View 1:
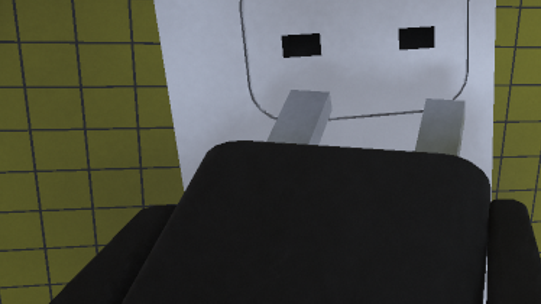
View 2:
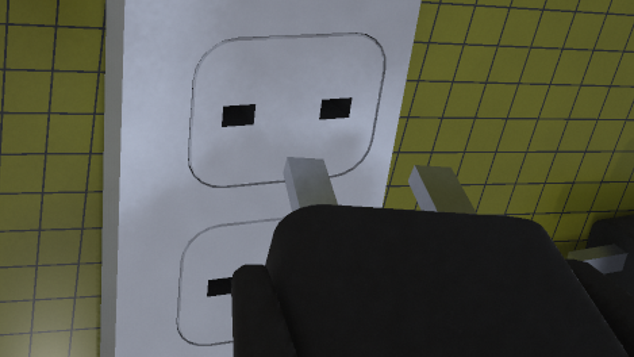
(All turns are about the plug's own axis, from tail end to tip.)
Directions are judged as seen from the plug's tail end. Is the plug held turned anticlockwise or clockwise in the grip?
Clockwise
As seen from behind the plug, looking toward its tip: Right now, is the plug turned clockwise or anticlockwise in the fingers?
Clockwise
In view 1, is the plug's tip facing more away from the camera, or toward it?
Away
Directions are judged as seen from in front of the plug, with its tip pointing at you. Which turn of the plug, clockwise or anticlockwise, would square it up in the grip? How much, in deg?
Clockwise, 2°
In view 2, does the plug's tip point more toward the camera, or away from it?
Away
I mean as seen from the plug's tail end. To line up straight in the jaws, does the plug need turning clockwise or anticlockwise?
Anticlockwise
